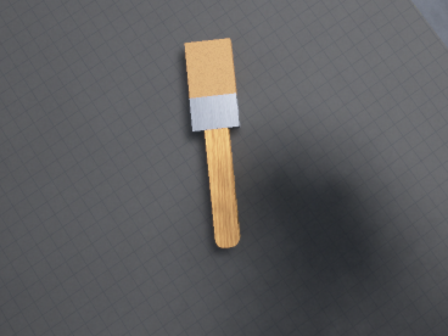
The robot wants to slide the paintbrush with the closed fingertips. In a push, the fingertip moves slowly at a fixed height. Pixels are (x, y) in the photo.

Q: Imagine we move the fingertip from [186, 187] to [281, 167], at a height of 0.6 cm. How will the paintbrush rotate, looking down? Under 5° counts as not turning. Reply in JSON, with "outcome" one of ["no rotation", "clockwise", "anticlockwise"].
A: {"outcome": "anticlockwise"}
